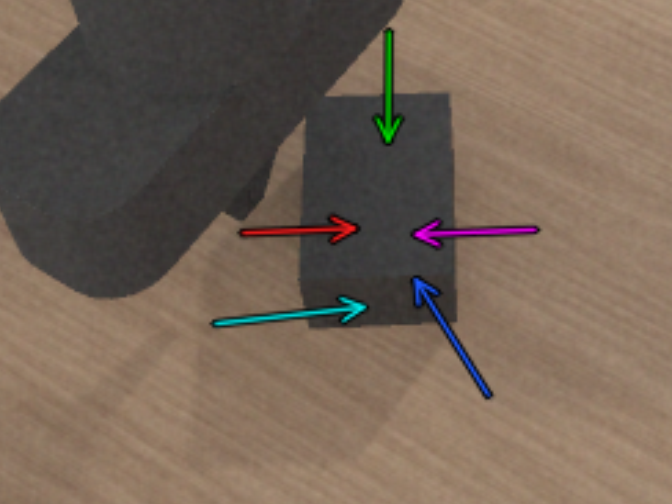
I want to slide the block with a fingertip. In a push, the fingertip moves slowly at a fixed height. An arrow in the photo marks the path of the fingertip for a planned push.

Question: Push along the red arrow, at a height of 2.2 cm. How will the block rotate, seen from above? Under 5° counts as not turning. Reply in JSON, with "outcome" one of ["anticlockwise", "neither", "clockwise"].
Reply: {"outcome": "anticlockwise"}

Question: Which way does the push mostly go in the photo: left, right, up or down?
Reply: right

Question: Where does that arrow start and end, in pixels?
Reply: From (242, 233) to (354, 228)
